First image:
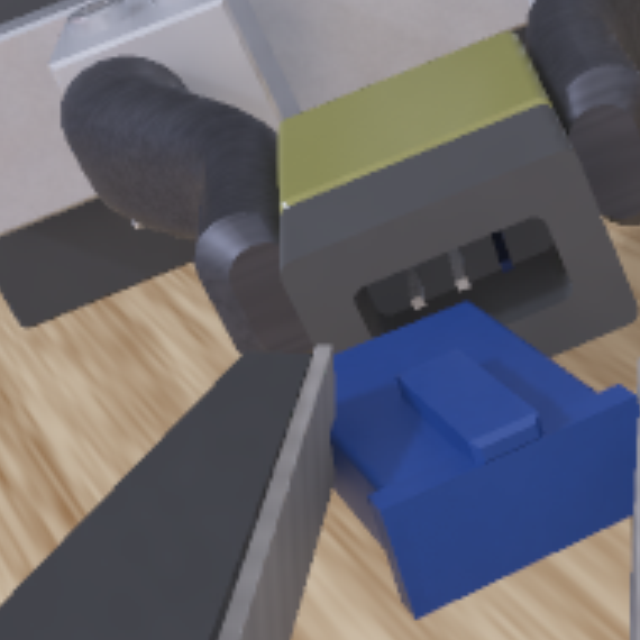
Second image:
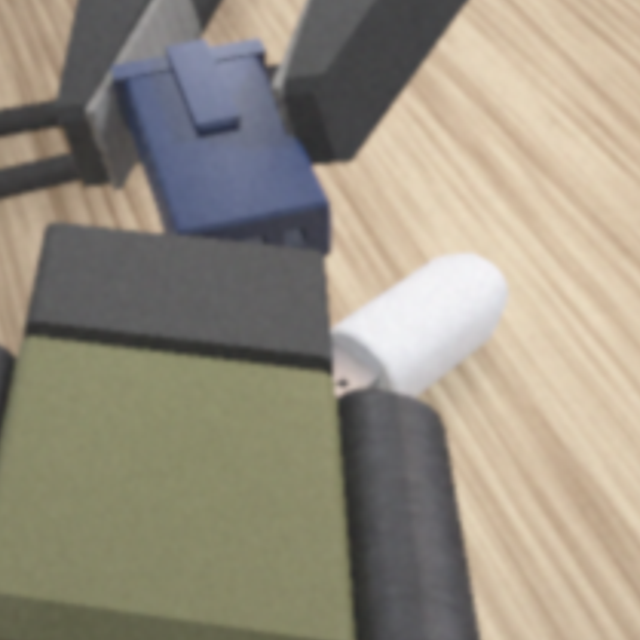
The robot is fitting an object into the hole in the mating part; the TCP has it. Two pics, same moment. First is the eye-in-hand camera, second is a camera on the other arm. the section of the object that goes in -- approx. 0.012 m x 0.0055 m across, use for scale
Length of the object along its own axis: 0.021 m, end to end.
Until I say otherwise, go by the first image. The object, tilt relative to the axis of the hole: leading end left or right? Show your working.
Leading end at (389, 377)
20 mm back along its center line: (521, 498)
If it were straight, that would be at (415, 565)
The difference has a component of 116.7 px right
At about 21.21 px/mm, that's 116.7 / 21.21 = 5.5 mm
Its tail end leans asin(5.5 / 20) = 16° that way, so its leading end points left
Answer: Left
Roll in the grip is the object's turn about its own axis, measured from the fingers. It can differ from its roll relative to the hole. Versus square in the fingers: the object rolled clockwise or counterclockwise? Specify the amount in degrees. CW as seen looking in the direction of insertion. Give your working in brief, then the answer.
Across its leading end, its midline runs from (291, 418) to (482, 338)
Square in the fingers, that would run from (286, 388) to (486, 367)
So it's rolled about 18° counterclockwise
Answer: 18° counterclockwise
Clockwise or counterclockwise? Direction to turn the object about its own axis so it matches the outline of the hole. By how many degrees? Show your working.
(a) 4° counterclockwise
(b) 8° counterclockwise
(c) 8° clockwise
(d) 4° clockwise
Across its leading end, its midline runs from (291, 418) to (482, 338)
Matched to the hole, that would run from (296, 430) to (478, 326)
So it's rolled about 8° clockwise
Answer: b
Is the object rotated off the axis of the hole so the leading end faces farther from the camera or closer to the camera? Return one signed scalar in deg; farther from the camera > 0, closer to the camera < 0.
5
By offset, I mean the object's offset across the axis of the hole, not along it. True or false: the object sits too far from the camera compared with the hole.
True
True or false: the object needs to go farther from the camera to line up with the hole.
False
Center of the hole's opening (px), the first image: (465, 294)
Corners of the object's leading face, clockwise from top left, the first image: (276, 375), (470, 297), (494, 379), (305, 460)
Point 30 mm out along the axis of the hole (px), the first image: (532, 554)
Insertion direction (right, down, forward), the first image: [-0.24, -0.35, 0.90]
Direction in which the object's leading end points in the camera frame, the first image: [-0.49, -0.20, 0.85]
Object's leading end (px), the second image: (256, 246)
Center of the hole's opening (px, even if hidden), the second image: (178, 309)
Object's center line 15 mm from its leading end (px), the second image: (204, 120)
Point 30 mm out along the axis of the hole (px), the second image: (194, 69)
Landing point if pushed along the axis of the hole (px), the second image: (256, 316)
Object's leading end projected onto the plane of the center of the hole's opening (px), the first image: (381, 325)
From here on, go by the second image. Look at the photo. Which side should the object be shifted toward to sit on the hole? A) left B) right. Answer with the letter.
A
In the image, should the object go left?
Yes
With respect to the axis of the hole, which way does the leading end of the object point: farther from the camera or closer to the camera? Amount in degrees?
2° farther
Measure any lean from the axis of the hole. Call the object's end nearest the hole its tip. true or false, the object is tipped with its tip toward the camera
false
